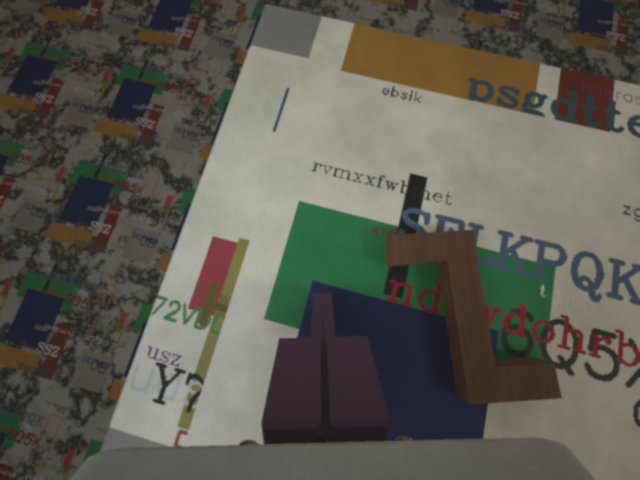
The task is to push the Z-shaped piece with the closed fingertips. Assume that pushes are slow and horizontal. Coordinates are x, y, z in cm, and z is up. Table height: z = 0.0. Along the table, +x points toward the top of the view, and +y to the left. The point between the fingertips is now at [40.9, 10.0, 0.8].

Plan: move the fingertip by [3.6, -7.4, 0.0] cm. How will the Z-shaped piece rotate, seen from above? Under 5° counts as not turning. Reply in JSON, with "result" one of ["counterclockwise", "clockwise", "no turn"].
{"result": "clockwise"}

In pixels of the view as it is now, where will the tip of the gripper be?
[464, 242]

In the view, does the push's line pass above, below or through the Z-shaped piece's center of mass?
Above it

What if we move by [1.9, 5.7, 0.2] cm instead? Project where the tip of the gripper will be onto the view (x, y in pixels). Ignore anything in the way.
[209, 275]
